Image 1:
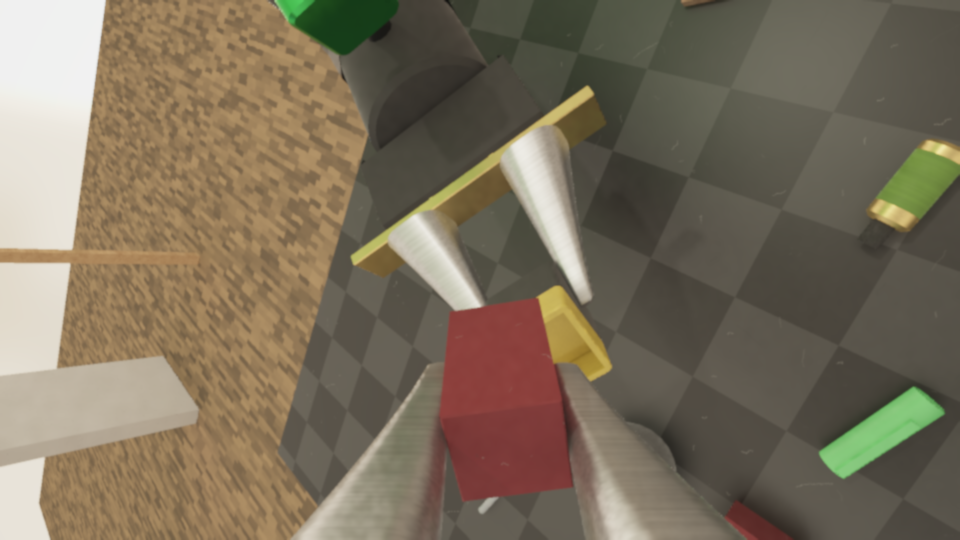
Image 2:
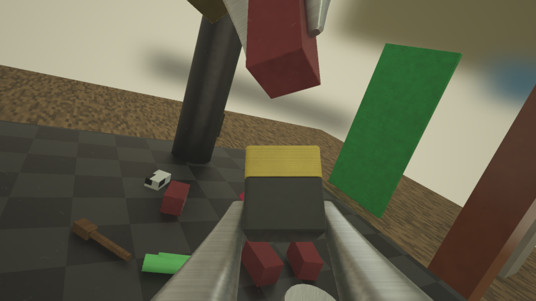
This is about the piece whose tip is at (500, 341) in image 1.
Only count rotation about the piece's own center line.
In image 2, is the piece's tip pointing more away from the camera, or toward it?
toward

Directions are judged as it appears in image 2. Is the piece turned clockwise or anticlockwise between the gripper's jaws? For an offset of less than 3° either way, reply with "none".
clockwise

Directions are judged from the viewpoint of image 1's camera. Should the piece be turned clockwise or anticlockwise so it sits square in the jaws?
clockwise

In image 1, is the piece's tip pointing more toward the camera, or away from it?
away
